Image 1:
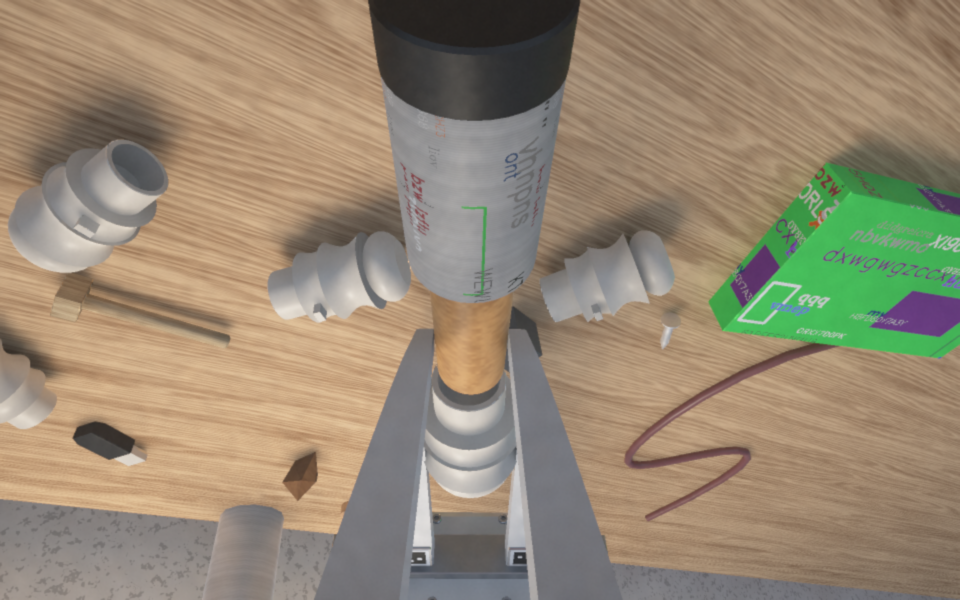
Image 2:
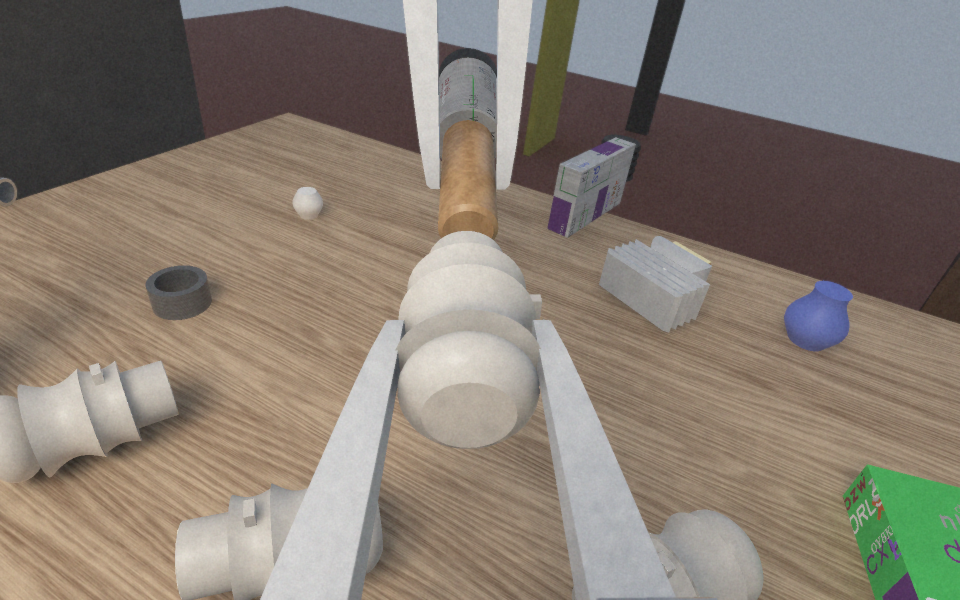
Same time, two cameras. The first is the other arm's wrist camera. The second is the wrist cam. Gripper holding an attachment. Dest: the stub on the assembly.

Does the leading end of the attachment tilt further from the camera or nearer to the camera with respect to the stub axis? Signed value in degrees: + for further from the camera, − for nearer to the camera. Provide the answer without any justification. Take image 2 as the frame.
9
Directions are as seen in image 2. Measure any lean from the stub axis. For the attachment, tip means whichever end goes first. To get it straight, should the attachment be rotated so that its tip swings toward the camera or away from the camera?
Toward the camera
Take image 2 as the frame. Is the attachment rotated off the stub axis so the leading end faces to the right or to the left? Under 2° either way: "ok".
ok
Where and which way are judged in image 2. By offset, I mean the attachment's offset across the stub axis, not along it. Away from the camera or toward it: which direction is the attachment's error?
Away from the camera.
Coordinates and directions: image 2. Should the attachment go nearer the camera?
Yes
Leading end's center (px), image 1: [468, 378]
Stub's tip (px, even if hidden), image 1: [471, 365]
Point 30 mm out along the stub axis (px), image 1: [470, 403]
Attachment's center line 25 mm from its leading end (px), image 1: [469, 416]
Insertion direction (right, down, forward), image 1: [0.02, -0.54, -0.84]
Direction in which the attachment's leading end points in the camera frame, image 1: [0.00, -0.66, -0.75]
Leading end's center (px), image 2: [466, 263]
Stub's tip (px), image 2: [468, 231]
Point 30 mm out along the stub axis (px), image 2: [468, 296]
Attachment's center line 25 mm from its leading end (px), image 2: [467, 313]
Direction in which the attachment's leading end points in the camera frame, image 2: [-0.03, -0.60, 0.80]
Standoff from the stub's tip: 13.7 mm
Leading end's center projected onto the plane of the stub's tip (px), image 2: [466, 236]
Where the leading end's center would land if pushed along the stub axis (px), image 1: [469, 359]
